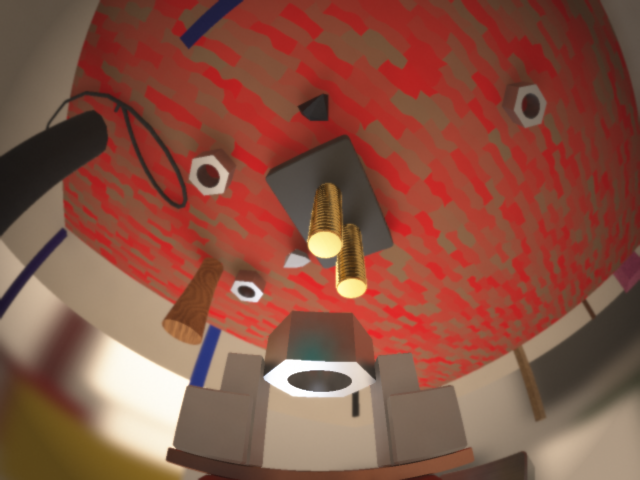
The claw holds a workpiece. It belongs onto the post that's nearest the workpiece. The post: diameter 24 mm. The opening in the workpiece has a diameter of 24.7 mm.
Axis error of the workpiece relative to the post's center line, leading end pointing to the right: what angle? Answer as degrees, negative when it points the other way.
-2
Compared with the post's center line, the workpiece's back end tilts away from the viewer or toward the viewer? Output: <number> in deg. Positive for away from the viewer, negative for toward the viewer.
-1
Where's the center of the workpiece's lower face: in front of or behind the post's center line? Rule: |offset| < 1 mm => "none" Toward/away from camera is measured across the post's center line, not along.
in front
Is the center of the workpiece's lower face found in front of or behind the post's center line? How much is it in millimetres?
in front, 8.3 mm
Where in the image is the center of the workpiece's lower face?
(320, 338)
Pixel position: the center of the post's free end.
(325, 245)
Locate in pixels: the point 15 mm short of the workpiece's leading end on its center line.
(319, 369)
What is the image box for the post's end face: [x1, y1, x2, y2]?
[308, 231, 341, 257]
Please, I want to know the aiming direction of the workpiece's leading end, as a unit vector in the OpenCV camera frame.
[0.02, -0.60, 0.80]
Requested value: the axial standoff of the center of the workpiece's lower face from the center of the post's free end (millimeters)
73.3 mm
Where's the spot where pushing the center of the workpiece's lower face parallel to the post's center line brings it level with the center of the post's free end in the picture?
(327, 235)
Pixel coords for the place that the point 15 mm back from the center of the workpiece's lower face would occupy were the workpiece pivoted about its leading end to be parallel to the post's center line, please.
(318, 369)
